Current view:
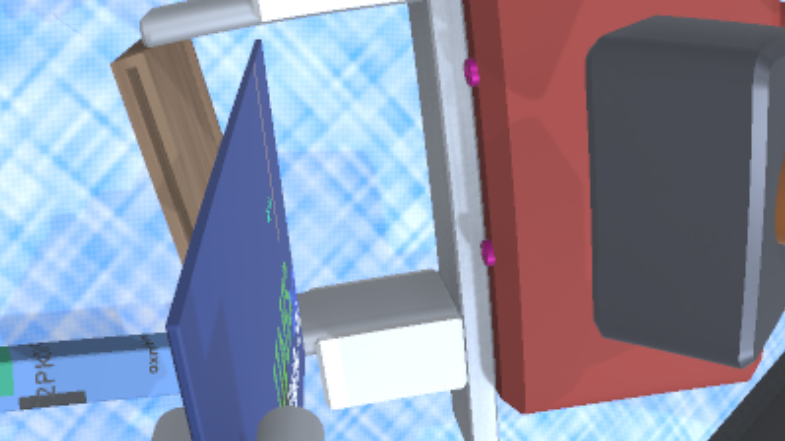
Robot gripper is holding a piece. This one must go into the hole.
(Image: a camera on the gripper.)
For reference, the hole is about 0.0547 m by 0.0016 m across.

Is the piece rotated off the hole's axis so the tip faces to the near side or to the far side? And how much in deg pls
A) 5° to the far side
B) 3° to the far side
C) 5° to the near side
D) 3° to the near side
D
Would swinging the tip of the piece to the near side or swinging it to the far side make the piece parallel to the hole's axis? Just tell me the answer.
far side
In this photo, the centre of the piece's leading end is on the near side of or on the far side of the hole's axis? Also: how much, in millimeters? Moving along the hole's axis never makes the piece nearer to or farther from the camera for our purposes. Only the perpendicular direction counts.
near side, 12.7 mm
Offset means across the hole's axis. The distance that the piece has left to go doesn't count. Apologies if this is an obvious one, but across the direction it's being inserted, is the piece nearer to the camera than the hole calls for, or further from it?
nearer
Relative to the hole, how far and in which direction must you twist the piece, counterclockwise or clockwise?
Twist it 9° counterclockwise.
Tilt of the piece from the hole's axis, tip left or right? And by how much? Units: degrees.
left, 1°
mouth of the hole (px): [180, 212]
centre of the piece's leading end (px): [281, 207]
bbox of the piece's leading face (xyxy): [256, 47, 304, 347]
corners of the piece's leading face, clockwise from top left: [256, 48], [262, 47], [304, 347], [298, 347]
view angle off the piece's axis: 22°
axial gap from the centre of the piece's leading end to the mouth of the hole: 18.8 mm
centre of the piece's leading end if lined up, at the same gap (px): [163, 251]
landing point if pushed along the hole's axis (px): [287, 172]
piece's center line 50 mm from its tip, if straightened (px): [258, 359]
